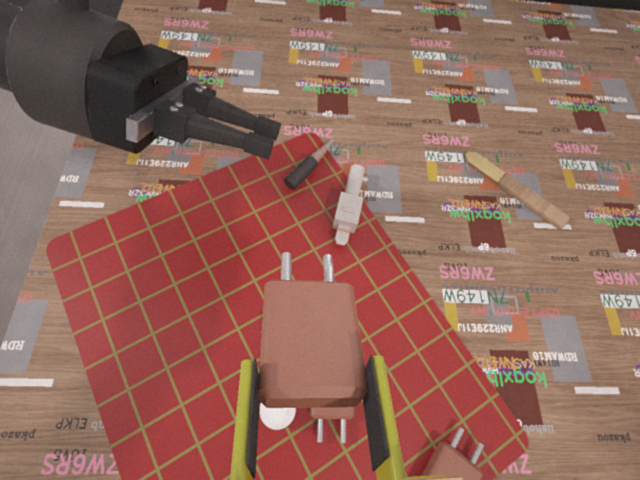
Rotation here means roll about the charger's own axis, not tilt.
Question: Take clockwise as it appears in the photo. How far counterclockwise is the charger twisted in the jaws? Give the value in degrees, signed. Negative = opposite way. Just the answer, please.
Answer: -5
